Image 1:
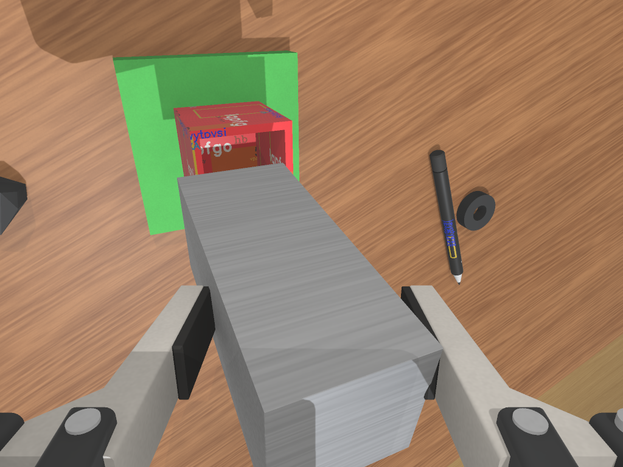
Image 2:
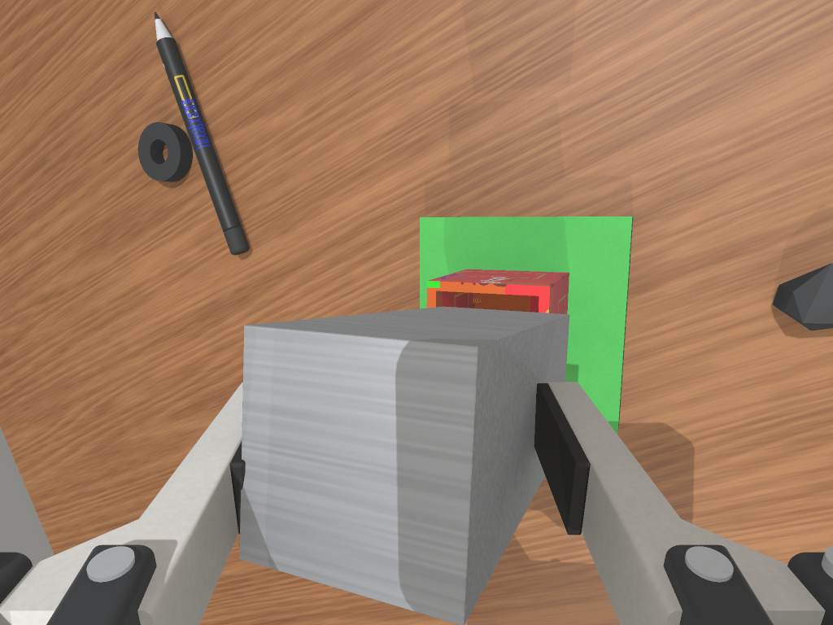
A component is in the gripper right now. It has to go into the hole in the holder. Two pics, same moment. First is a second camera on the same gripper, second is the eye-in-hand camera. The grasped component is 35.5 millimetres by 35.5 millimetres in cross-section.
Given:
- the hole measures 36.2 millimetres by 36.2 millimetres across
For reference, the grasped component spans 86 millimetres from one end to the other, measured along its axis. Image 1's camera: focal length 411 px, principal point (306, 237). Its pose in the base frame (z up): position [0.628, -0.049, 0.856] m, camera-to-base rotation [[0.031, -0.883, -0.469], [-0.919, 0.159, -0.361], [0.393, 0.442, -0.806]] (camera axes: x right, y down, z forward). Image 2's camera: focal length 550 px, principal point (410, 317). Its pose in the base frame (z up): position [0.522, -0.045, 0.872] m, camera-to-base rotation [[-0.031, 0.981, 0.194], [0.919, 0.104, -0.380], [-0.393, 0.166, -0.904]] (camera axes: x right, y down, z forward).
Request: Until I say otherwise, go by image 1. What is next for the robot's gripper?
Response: Swing the component's back end 7° toward the top of the picture, pivoting on its tip. Move the component 14.4 mm to the right and 0.8 mm toward the top of the picture. Then guide it straight in.
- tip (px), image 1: (235, 215)
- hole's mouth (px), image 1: (246, 175)
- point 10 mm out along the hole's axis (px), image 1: (253, 183)
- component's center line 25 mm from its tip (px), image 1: (256, 255)
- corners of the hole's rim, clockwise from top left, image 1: (199, 139), (284, 129), (287, 206), (210, 220)
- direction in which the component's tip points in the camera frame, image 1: [-0.40, -0.54, 0.74]
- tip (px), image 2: (500, 373)
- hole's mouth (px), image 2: (484, 344)
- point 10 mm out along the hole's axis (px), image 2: (476, 351)
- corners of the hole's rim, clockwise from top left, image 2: (436, 290), (538, 296), (534, 401), (435, 388)
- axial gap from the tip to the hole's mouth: 35.2 mm
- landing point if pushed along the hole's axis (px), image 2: (525, 346)
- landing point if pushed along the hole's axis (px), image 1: (214, 182)
